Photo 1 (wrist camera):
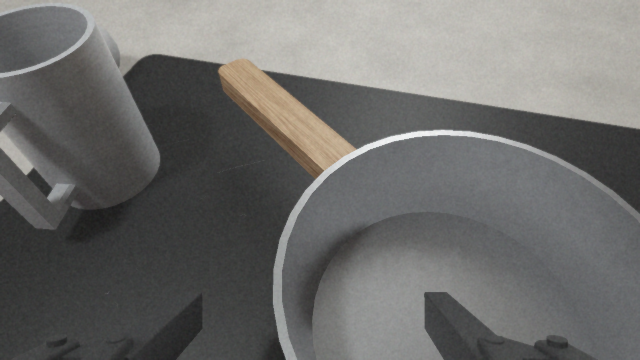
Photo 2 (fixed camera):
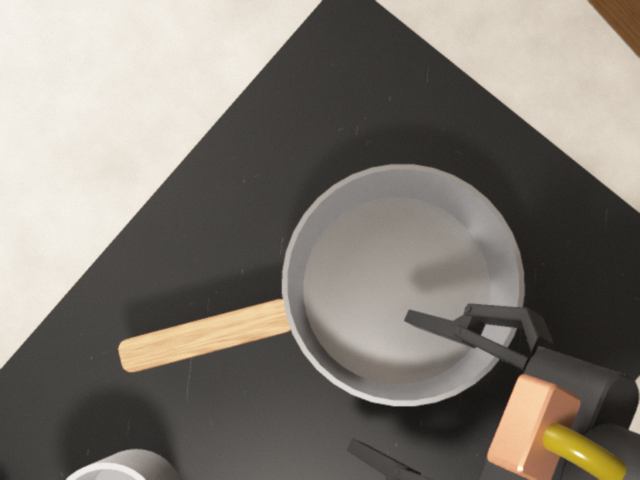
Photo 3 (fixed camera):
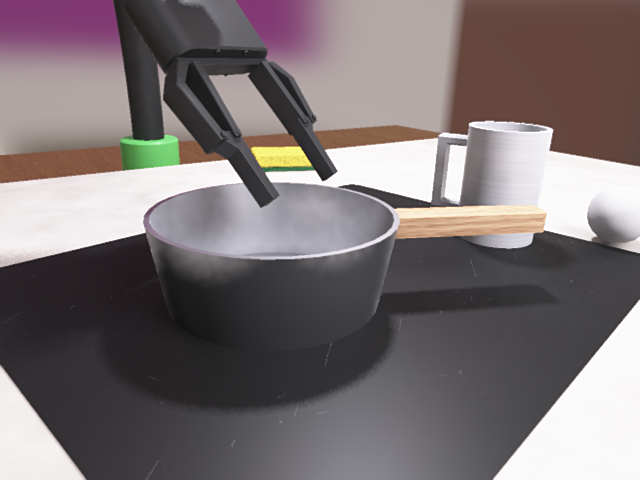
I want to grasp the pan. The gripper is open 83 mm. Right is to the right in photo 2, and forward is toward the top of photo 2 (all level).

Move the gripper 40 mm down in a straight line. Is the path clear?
Yes
